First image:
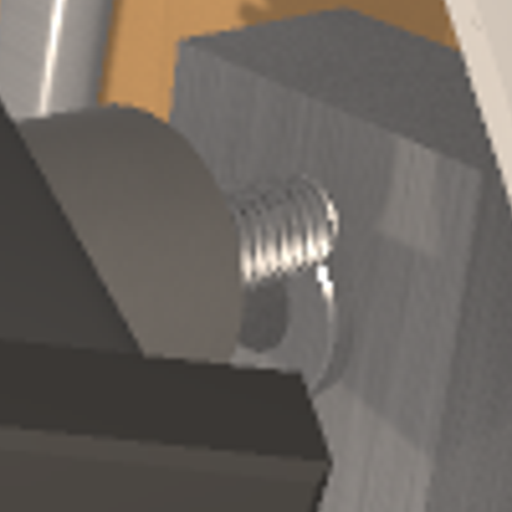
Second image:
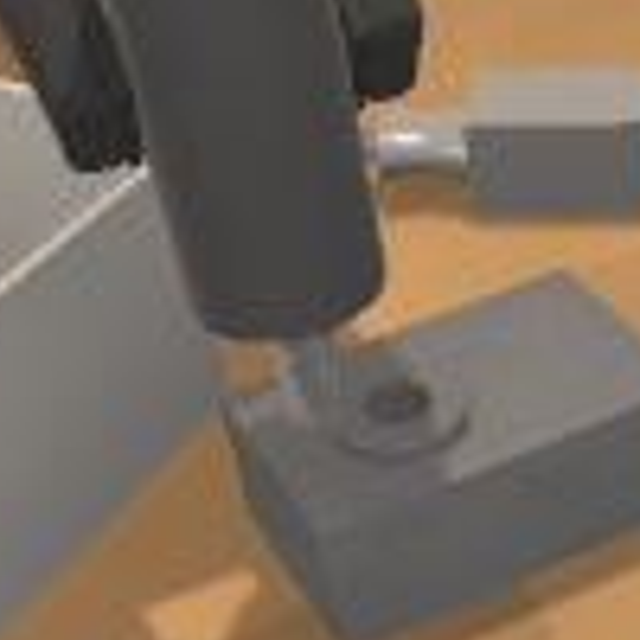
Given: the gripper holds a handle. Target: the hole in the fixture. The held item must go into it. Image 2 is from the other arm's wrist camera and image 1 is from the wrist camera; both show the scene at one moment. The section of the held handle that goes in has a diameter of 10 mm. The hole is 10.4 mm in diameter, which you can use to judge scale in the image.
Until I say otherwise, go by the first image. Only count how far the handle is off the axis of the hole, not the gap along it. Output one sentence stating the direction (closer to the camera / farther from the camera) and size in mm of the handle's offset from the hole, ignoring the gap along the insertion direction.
The handle is 10 mm closer to the camera.
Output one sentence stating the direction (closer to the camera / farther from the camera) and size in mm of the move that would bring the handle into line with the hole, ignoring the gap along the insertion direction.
Move it 10 mm farther from the camera.
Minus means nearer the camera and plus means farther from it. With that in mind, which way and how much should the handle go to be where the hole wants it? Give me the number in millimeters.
+10 mm
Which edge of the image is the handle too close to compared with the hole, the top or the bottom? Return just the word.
top
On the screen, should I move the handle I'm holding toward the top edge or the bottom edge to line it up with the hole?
bottom
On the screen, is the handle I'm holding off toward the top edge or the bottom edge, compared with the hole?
top
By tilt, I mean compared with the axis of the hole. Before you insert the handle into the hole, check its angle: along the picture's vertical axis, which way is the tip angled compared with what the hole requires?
Down
